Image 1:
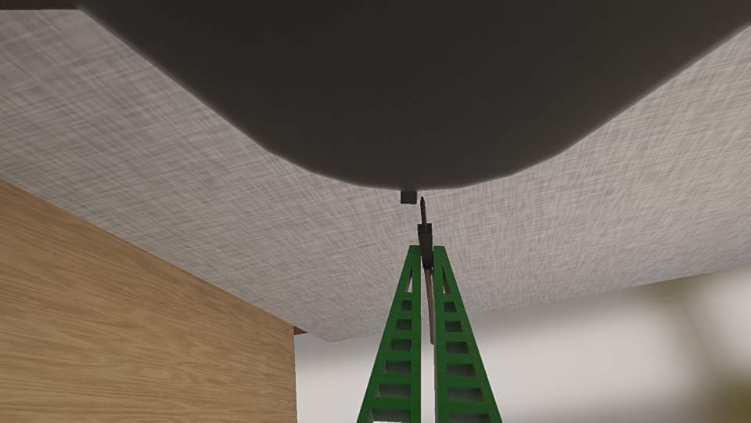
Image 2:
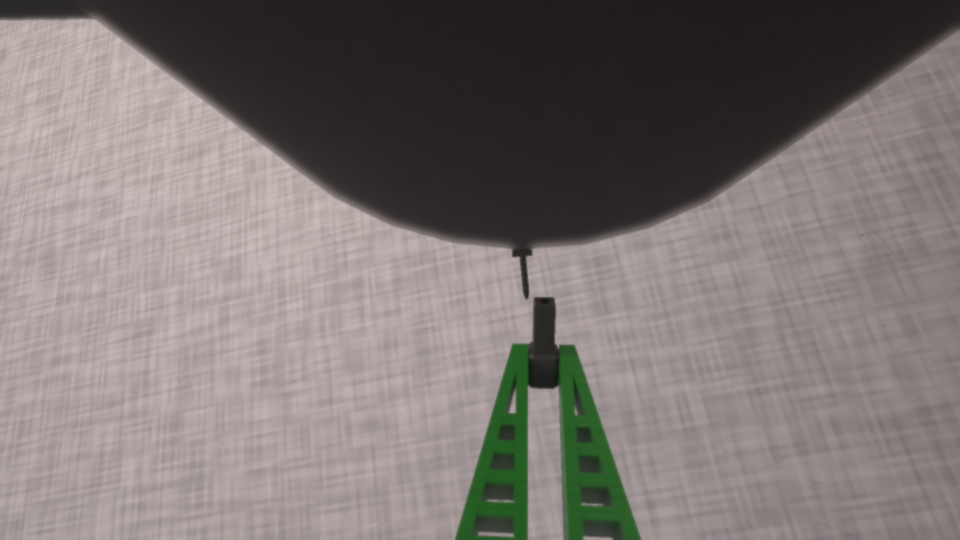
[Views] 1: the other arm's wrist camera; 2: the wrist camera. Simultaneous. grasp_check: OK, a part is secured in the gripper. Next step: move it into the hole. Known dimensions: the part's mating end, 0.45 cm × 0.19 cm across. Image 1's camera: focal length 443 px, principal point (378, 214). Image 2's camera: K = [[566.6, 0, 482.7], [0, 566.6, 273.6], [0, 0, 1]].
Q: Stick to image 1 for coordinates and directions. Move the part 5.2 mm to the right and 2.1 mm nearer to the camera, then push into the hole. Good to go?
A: Not yet. That move goes the wrong way. Tilt the part's back end 6.3° to the left, pivoting on its tip. Move the part 5.2 mm to the left and 2.1 mm nearer to the camera. Then guide it straight in.
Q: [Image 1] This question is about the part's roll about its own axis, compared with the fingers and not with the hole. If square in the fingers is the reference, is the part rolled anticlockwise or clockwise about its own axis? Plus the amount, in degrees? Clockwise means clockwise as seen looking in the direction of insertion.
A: Unclear from this view: probably between 15.0° clockwise and 26.0° anticlockwise. A closer look or another angle would help.
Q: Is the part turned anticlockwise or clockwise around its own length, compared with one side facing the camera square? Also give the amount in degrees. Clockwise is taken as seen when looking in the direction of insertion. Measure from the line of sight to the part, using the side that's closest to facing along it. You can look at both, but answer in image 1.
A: Hard to tell from this view: probably between 9.0° clockwise and 32.0° anticlockwise. A closer look or another angle would help.
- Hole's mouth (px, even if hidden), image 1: (408, 199)
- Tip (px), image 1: (422, 197)
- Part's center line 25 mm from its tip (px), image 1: (426, 251)
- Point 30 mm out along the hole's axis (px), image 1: (407, 263)
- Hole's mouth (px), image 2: (544, 301)
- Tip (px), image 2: (526, 298)
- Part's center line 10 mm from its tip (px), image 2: (523, 265)
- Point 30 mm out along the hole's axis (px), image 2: (547, 199)
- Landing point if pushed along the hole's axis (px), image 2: (526, 298)
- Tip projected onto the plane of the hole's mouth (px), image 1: (422, 197)
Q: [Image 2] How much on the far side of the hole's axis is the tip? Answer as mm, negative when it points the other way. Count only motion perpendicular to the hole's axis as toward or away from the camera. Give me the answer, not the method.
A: 1.9
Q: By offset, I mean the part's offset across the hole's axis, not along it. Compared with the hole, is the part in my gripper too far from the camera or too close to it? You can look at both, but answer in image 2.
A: It's too far from the camera.
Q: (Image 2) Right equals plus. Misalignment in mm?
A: -5.3 mm
